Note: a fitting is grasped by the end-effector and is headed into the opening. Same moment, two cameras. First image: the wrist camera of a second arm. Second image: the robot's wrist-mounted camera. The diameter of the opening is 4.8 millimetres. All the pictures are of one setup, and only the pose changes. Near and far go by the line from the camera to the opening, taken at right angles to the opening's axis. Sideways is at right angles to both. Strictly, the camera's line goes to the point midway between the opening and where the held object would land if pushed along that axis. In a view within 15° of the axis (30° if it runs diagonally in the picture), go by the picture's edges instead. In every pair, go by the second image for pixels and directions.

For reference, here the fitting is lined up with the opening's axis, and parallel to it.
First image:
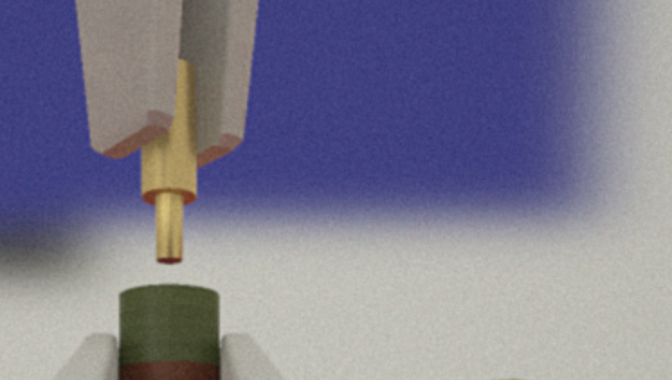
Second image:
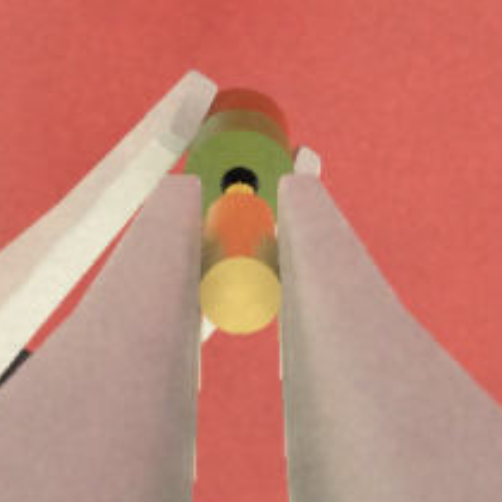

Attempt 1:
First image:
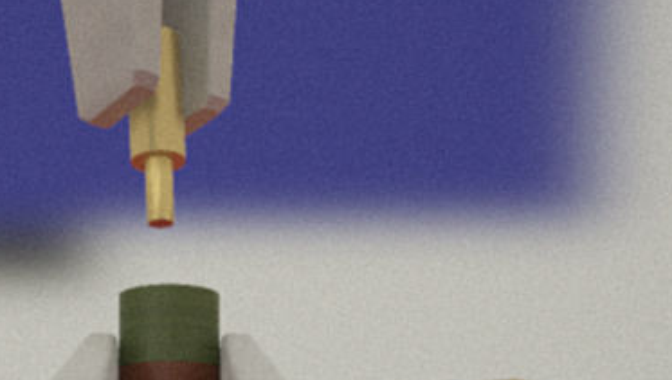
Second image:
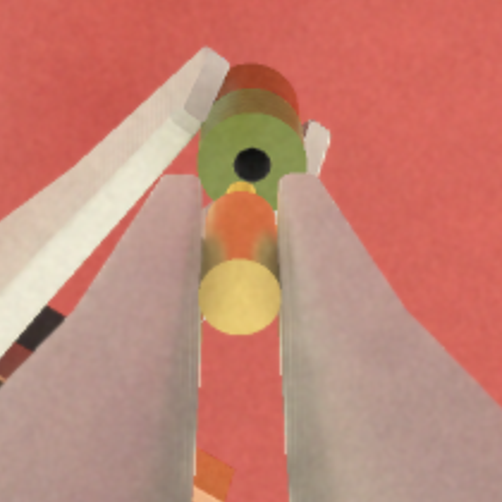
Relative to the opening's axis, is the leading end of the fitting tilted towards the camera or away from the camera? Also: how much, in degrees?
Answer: Away, 3.3°
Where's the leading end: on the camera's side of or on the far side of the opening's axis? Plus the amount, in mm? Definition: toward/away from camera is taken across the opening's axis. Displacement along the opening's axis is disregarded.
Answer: 0.0 mm
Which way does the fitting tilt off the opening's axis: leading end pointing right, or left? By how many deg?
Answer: Right, 0.4°
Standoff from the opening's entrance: 11.1 mm

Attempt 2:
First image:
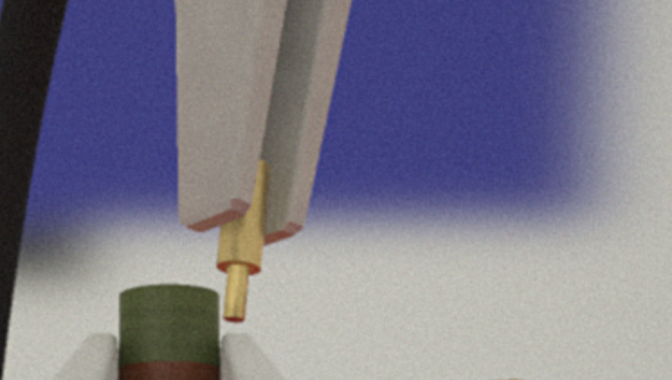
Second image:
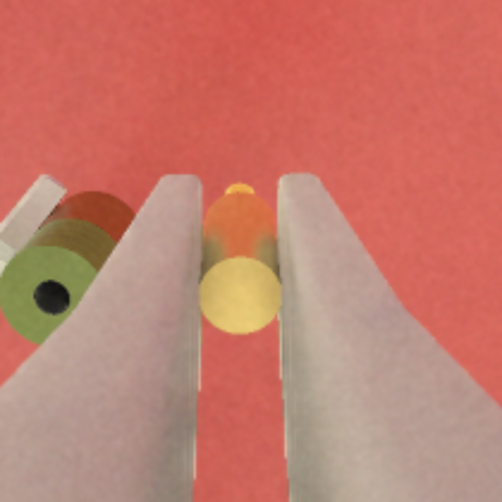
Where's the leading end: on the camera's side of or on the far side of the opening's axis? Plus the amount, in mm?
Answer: Camera's side, 27.0 mm
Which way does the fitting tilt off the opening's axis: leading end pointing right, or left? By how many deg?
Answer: Left, 6.7°
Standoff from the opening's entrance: 2.2 mm

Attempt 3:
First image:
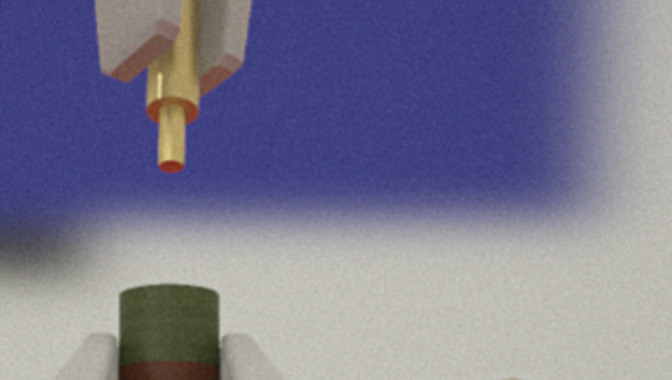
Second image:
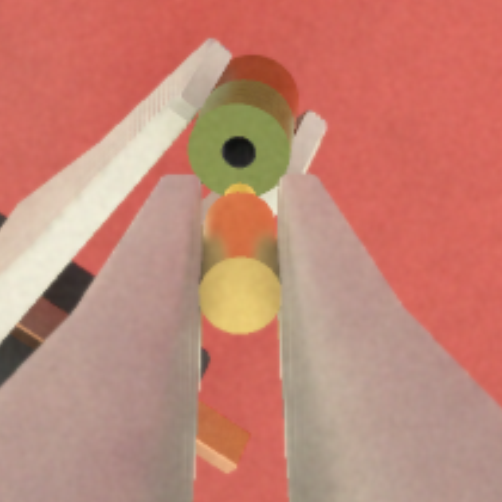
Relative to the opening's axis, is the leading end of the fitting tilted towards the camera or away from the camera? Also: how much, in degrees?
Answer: Away, 6.9°
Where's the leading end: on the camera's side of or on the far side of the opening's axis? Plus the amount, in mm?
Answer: Camera's side, 3.2 mm
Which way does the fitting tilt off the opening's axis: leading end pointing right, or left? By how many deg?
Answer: Left, 4.4°
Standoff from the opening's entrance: 22.0 mm

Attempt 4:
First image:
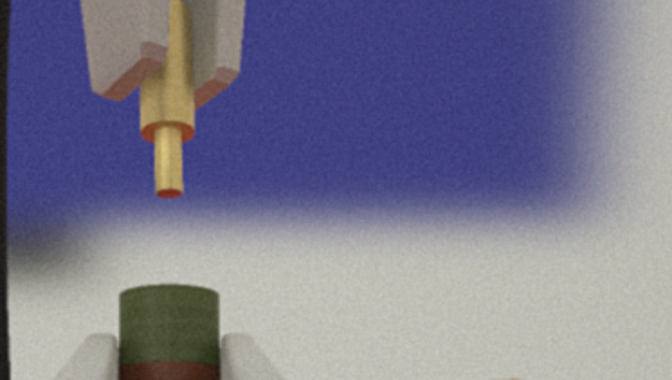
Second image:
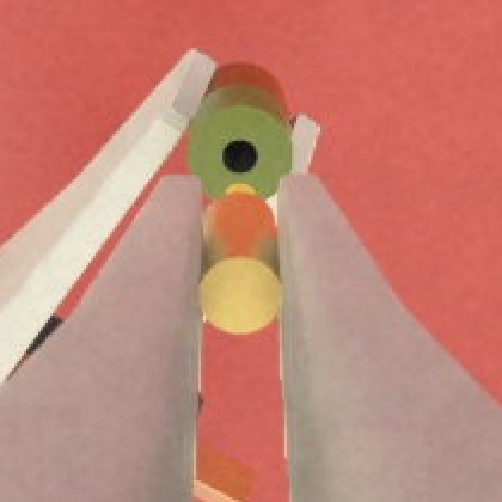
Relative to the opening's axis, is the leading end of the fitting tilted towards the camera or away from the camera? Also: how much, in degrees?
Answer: Away, 2.5°
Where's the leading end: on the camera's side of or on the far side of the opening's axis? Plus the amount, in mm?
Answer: 0.0 mm
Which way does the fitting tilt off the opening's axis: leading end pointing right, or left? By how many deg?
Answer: Left, 0.2°
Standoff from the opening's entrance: 16.2 mm
